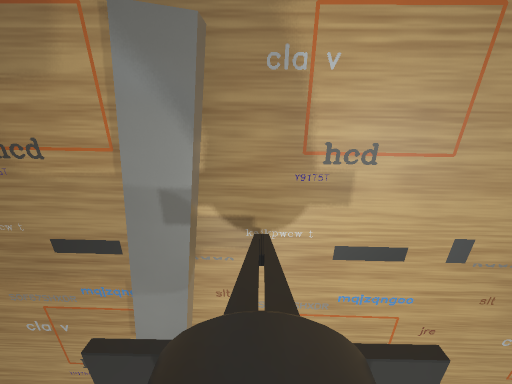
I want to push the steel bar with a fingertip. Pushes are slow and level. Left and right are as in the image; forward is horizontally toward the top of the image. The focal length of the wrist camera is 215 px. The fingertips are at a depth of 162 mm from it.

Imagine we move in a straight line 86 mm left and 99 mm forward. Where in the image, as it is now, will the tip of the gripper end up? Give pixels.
(119, 94)

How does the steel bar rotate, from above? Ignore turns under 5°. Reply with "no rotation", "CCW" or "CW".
CCW

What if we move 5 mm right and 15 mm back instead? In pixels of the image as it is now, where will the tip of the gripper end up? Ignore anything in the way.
(268, 255)

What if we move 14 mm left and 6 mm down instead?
(243, 234)

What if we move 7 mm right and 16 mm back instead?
(270, 256)
